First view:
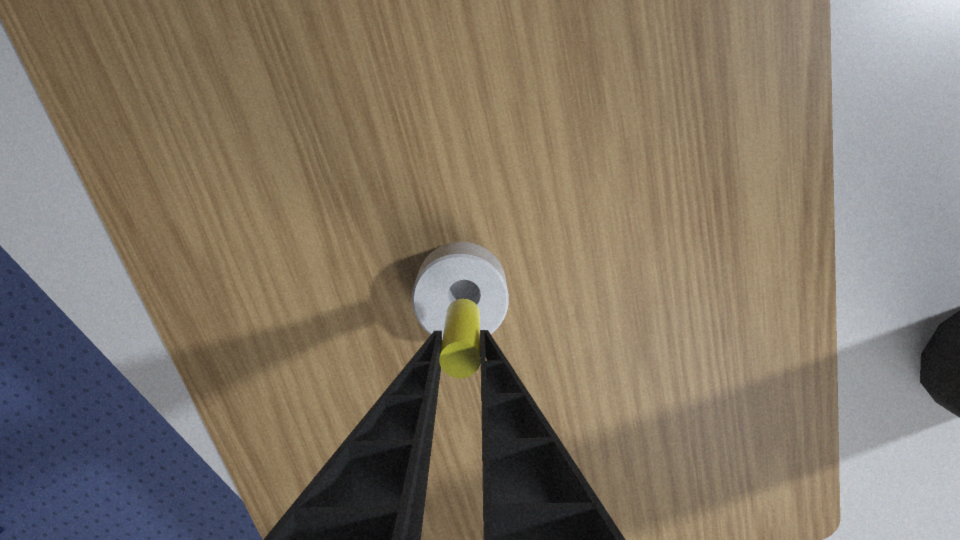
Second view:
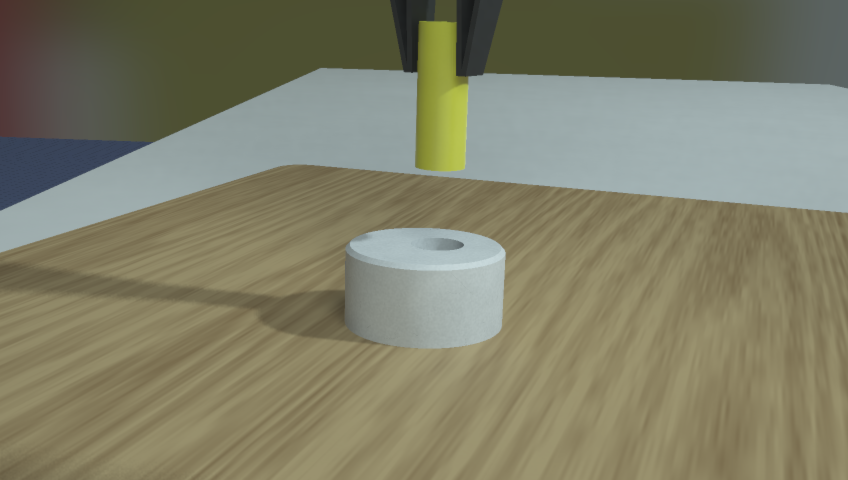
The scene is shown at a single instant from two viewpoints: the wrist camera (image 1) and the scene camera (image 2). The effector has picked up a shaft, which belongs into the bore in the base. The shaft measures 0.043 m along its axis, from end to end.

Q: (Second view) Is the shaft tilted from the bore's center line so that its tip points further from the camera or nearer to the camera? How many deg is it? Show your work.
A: If it were straight, the shaft would be seen about 81° from end-on
It's seen about 81° from end-on
Its tail end leans 81 - 81 = 0°
=> 0°
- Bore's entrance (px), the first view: (464, 295)
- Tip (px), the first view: (463, 314)
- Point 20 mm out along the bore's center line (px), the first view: (463, 310)
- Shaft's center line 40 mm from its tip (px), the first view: (460, 356)
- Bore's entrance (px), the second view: (437, 244)
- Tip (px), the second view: (439, 167)
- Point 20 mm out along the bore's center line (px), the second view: (439, 180)
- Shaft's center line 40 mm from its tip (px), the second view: (444, 32)
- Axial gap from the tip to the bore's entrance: 24.1 mm
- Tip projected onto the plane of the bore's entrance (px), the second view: (437, 244)
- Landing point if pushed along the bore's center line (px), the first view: (464, 295)
